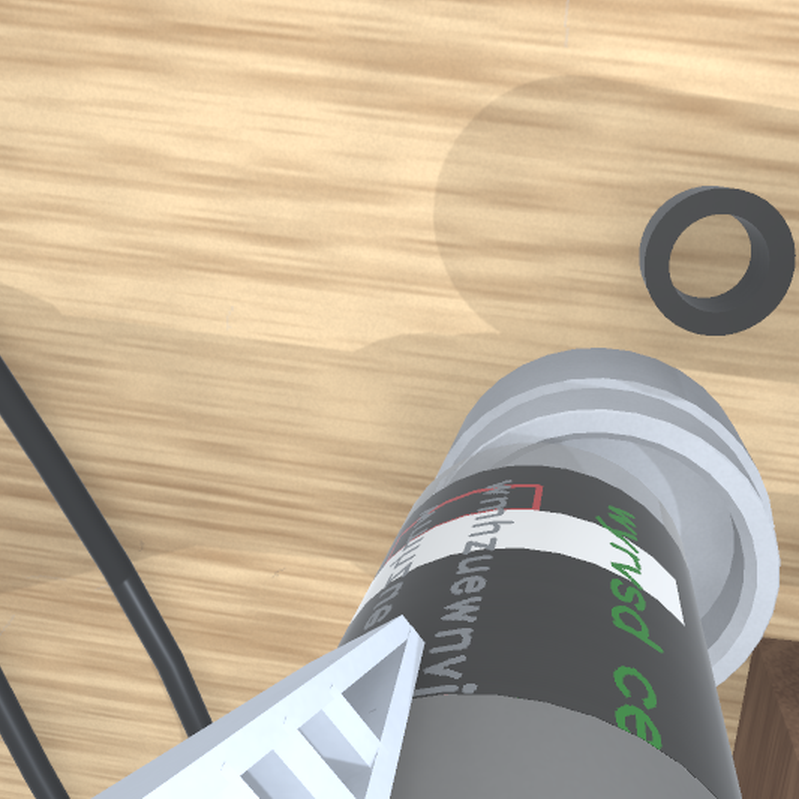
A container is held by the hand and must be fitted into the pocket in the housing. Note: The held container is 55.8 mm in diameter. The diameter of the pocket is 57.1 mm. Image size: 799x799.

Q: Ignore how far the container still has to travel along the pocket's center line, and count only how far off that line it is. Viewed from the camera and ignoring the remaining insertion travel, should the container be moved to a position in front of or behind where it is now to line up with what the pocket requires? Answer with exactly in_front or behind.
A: behind
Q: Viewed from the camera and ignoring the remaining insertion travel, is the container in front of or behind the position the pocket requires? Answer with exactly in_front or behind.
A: in_front
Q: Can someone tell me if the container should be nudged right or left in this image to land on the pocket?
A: It should be nudged right.
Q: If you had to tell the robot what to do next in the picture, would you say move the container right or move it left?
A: I'd say move it right.
